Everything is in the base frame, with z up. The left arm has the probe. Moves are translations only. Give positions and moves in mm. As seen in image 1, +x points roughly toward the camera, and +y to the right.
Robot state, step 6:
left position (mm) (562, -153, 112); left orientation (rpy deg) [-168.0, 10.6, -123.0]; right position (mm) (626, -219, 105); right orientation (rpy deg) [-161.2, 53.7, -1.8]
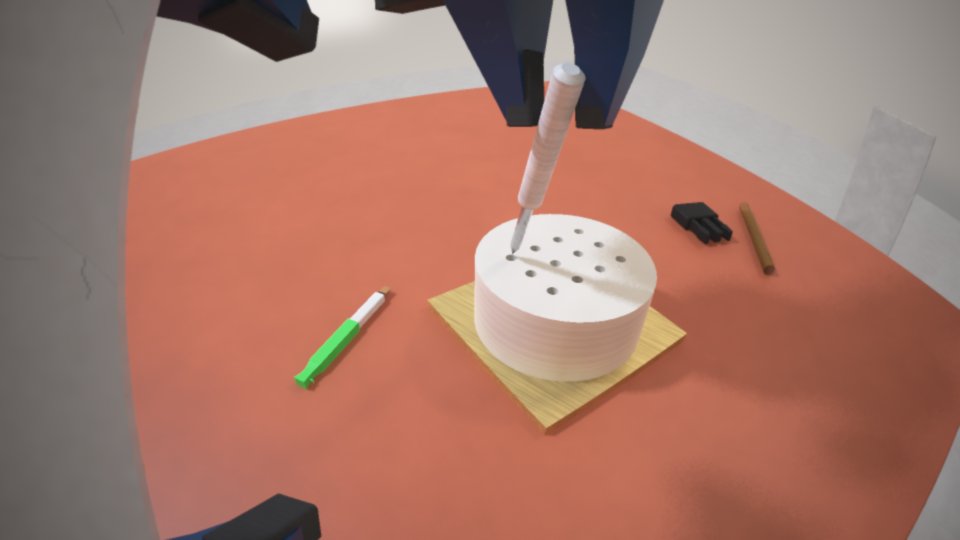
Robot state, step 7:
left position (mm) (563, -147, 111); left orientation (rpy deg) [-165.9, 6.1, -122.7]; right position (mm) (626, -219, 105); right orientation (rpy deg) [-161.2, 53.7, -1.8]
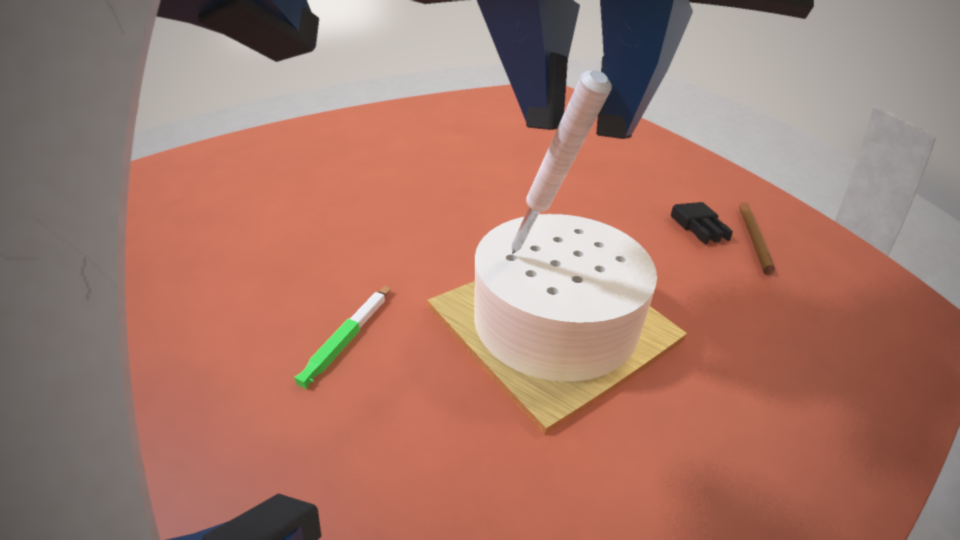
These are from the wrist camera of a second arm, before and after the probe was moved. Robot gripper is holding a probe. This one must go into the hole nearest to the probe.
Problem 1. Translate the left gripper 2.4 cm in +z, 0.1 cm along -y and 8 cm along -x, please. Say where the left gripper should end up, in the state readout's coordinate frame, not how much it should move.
(483, -148, 135)
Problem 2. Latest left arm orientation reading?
[-165.9, 6.1, -122.7]
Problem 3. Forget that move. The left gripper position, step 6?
(562, -153, 112)
